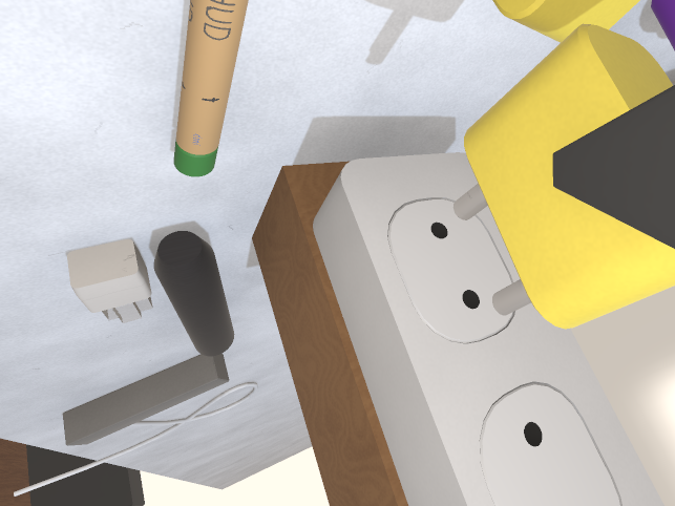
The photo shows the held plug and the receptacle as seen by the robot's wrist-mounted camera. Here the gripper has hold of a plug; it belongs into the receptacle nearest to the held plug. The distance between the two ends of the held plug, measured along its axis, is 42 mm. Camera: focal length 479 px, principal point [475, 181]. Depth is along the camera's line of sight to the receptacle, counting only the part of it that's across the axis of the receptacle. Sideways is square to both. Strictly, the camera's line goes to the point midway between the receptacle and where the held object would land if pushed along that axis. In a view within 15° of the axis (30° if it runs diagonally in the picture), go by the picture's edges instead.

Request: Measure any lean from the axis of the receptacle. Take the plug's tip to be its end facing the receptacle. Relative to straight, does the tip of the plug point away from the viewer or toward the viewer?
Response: toward
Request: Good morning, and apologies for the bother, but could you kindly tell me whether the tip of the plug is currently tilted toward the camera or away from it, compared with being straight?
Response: Toward
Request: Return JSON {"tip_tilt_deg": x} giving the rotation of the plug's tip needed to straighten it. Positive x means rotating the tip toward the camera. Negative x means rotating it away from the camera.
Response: {"tip_tilt_deg": -3.6}
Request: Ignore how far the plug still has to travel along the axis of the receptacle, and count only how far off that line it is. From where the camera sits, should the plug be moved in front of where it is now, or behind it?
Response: behind
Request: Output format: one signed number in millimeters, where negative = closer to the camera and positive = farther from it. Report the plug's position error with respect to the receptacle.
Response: -15.3
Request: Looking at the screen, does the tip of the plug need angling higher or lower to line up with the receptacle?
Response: Lower
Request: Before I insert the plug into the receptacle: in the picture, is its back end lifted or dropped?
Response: Dropped
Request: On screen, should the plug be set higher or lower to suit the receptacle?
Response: higher
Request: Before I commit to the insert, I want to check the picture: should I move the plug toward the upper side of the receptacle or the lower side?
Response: Move it toward the upper side in the picture.
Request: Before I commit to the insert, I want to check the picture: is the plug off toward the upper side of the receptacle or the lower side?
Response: It's off toward the lower side in the picture.
